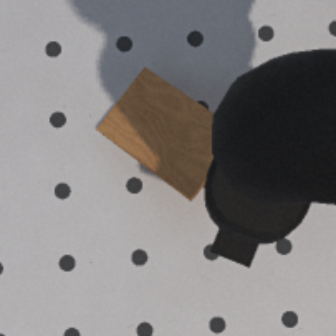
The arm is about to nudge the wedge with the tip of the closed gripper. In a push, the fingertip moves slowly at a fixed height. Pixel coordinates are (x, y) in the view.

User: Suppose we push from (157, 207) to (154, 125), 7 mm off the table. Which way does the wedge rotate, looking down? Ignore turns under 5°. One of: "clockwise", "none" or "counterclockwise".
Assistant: clockwise
